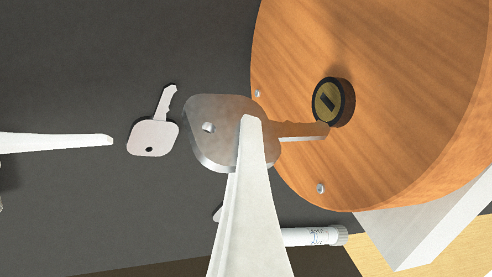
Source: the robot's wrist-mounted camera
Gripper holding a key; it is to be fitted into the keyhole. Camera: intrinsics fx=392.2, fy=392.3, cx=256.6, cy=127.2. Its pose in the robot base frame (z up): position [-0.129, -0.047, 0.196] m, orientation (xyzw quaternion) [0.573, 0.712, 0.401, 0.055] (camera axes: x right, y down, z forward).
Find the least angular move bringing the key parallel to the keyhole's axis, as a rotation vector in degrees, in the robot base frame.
[3, 0, -1]
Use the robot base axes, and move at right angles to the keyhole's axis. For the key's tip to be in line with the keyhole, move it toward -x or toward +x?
-x
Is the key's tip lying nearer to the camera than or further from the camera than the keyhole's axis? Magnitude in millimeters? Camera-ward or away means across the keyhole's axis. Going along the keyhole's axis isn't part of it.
7.2 mm nearer
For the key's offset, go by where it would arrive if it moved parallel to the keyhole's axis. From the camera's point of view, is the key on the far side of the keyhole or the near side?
The near side
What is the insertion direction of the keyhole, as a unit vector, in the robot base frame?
[0.00, 1.00, 0.00]
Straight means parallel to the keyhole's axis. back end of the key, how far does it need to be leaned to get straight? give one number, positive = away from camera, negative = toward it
+2°
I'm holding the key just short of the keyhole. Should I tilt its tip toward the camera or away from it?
Toward the camera.
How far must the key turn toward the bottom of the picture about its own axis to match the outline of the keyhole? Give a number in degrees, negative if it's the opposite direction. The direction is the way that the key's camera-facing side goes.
-10
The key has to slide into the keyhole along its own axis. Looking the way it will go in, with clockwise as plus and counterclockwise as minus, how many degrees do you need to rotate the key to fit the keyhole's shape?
-10°
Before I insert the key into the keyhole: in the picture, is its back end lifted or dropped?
Dropped
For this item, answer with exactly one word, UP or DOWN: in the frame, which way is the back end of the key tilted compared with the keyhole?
DOWN
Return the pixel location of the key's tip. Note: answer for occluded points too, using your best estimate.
(327, 128)
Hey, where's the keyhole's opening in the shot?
(327, 101)
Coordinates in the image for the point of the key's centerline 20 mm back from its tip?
(278, 129)
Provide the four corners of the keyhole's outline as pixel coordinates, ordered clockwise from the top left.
(323, 91), (335, 106), (331, 112), (319, 98)
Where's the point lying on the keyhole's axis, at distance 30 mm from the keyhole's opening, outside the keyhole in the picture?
(254, 96)
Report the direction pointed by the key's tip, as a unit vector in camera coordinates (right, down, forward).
[0.84, -0.02, 0.53]
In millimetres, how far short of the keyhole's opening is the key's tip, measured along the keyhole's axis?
5.4 mm
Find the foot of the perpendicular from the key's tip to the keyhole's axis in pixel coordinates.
(315, 101)
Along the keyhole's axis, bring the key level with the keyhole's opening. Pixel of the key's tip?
(339, 128)
